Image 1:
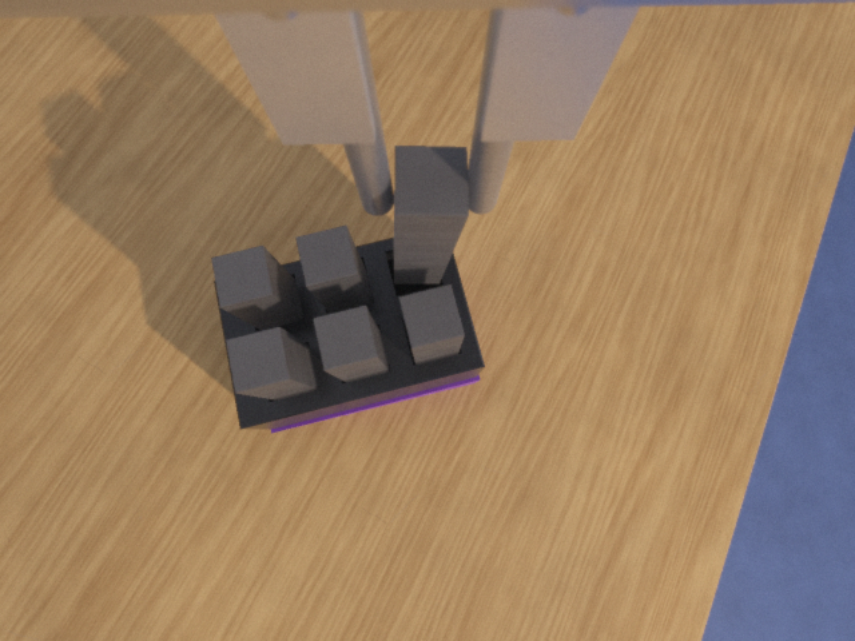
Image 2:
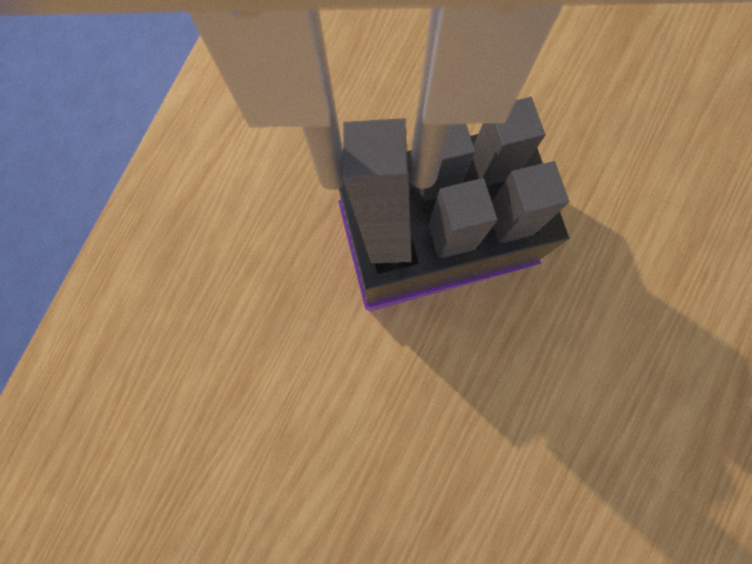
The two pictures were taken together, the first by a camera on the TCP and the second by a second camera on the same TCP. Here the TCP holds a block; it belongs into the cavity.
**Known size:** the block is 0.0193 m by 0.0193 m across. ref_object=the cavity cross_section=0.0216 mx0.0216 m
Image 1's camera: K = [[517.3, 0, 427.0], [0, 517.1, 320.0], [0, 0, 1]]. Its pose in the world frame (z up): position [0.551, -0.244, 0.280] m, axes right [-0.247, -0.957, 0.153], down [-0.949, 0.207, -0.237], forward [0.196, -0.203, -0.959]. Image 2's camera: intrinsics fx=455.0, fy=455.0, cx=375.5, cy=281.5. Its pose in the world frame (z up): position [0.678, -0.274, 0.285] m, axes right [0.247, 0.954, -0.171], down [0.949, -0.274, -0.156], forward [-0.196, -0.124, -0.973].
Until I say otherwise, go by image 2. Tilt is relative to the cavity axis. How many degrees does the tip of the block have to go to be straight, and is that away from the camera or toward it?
3°, away from the camera
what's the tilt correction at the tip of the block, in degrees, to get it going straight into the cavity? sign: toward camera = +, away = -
-3°
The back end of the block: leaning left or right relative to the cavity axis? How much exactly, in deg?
5° left
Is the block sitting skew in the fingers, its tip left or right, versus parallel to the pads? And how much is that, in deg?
4° right
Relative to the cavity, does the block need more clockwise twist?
No.
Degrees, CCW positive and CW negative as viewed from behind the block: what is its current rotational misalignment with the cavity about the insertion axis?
-14°
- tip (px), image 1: (416, 261)
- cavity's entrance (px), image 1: (414, 268)
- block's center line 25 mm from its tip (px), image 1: (419, 245)
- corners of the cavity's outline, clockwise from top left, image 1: (384, 251), (431, 240), (443, 284), (396, 296)
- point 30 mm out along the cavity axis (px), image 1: (411, 245)
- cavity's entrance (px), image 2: (392, 248)
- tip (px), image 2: (390, 243)
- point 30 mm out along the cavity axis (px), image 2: (394, 230)
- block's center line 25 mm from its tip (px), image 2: (387, 224)
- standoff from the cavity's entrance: 9.2 mm
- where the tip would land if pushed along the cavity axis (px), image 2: (390, 248)
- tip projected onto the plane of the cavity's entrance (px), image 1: (416, 268)
